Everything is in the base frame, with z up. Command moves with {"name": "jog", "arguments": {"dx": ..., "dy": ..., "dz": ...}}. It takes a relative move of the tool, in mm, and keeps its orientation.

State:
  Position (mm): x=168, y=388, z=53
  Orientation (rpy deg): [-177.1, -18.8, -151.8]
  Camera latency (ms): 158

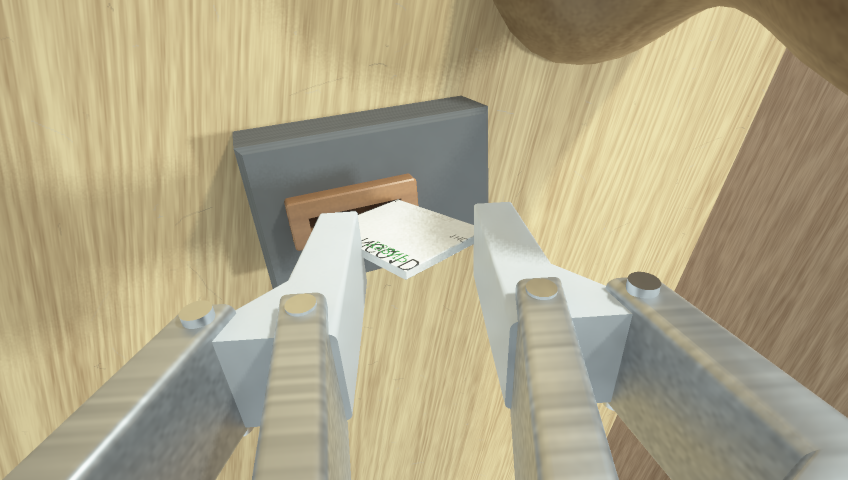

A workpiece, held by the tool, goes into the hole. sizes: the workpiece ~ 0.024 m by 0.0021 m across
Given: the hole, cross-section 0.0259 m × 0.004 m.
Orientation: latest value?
[-177.1, -18.8, -151.8]

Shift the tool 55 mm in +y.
{"name": "jog", "arguments": {"dx": 0, "dy": 55, "dz": 0}}

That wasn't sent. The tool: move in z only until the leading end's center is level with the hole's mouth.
{"name": "jog", "arguments": {"dx": 0, "dy": 0, "dz": -6}}
